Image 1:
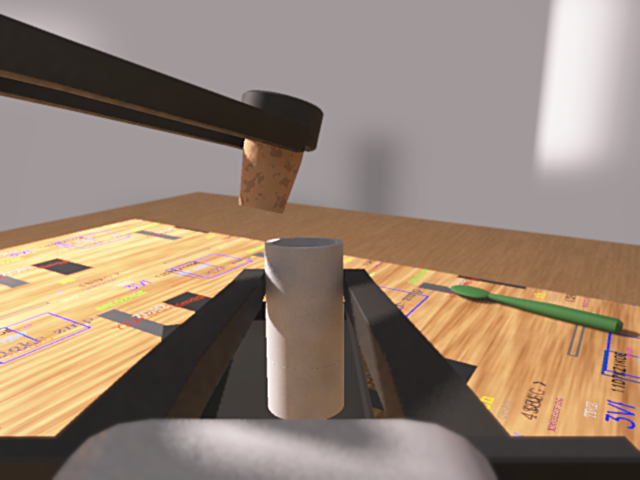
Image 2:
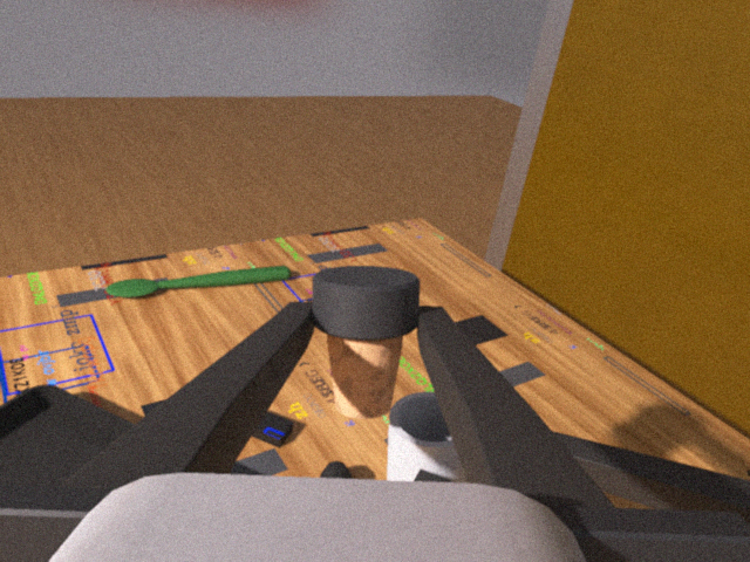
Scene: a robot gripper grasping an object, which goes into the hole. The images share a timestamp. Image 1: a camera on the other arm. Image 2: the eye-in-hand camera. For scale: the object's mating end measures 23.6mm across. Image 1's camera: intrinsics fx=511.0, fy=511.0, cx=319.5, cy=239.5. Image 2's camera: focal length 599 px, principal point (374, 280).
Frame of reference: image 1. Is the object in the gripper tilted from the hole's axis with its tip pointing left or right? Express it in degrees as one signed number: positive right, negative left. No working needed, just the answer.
-13

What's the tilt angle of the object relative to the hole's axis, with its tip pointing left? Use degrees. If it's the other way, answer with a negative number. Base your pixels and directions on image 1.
13

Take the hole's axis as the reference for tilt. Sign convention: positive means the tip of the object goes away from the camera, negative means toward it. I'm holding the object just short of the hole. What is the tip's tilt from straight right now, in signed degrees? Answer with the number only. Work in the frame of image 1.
-5

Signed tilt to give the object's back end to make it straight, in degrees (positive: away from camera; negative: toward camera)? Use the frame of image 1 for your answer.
-5°

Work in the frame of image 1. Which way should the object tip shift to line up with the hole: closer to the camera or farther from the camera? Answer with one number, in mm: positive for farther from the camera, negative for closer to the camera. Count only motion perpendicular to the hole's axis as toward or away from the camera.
-19
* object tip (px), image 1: (261, 209)
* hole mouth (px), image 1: (304, 242)
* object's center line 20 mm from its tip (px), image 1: (271, 160)
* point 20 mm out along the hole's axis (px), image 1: (303, 187)
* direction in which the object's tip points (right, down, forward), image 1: [-0.21, 0.98, 0.04]
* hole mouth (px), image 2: (431, 417)
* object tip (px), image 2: (363, 406)
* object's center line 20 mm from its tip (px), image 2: (364, 347)
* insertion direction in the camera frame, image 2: [-0.02, 0.89, 0.45]
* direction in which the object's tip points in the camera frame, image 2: [-0.03, 0.98, 0.22]
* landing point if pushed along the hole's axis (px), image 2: (363, 433)
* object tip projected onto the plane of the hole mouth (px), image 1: (261, 236)

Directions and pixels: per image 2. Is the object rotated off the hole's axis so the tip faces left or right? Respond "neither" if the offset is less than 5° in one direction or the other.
neither

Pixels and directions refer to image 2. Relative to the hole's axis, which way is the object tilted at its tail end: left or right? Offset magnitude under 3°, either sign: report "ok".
ok
